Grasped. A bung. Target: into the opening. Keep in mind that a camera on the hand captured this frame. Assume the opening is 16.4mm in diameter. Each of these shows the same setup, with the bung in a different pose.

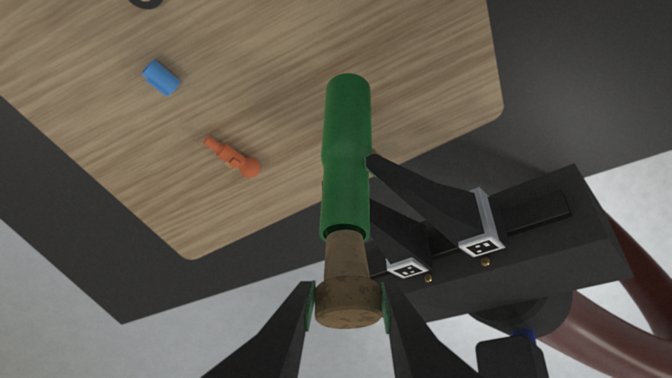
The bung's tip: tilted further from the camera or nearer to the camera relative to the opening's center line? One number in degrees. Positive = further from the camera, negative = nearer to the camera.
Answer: 0
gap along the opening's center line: 1.7 mm

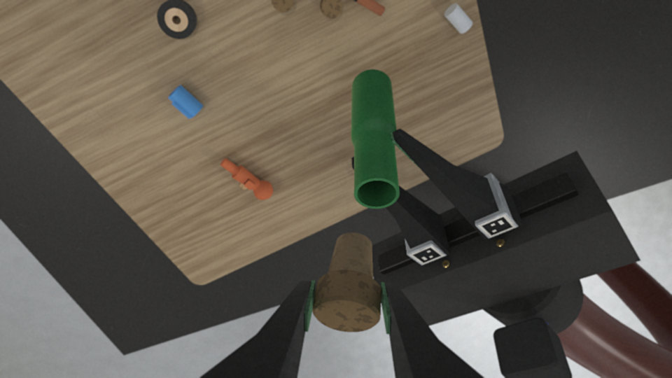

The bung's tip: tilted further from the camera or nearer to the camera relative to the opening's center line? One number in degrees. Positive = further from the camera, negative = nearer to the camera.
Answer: 4
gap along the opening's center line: 24.7 mm

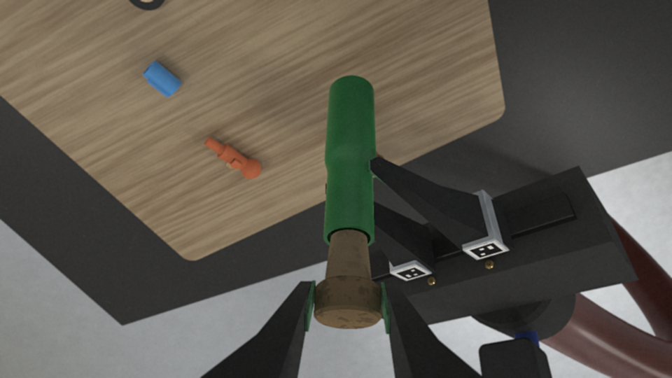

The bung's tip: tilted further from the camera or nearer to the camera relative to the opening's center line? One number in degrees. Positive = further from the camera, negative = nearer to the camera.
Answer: 0
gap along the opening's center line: 0.2 mm

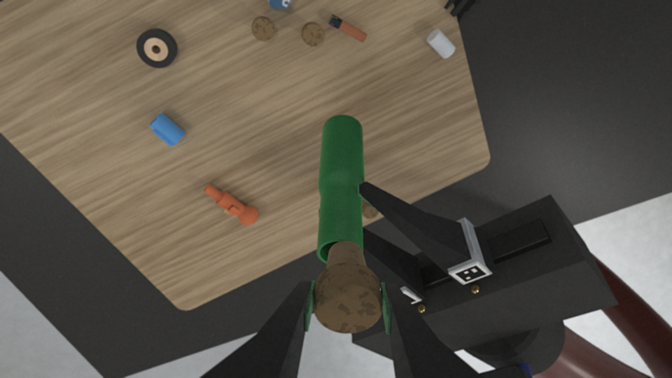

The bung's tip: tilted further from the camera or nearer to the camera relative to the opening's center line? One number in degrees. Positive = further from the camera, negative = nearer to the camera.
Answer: 20
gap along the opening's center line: 4.5 mm

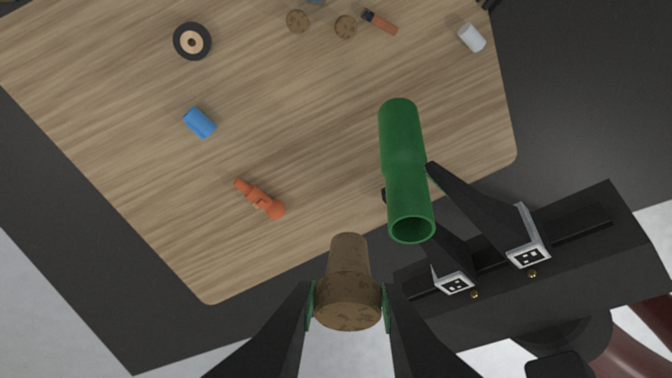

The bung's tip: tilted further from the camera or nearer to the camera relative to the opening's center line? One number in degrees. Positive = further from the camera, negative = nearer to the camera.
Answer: 0
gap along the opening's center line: 11.4 mm

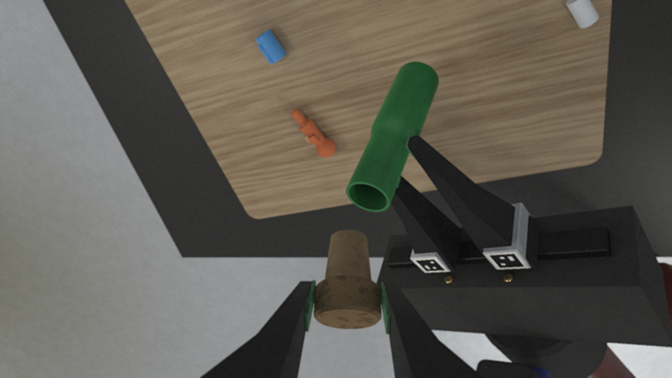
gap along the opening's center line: 22.2 mm

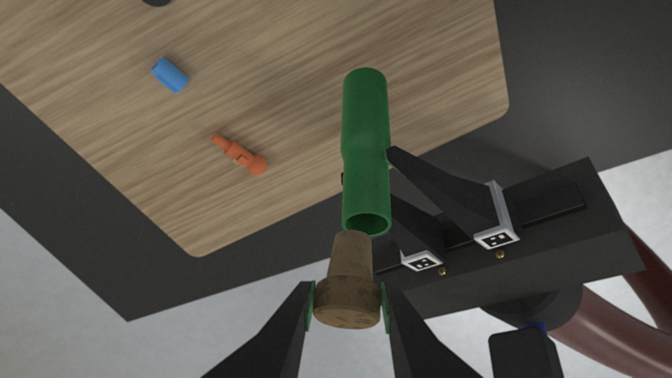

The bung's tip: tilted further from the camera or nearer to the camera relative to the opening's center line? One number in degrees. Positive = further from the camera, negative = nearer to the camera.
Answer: 0
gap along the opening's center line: 6.3 mm

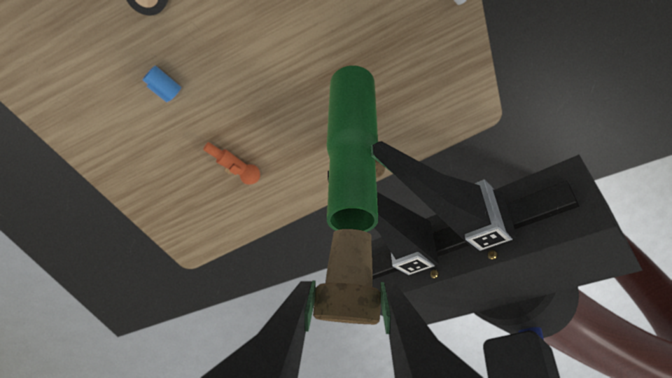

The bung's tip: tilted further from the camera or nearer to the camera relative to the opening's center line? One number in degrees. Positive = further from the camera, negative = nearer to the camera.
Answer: -17
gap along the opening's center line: 5.8 mm
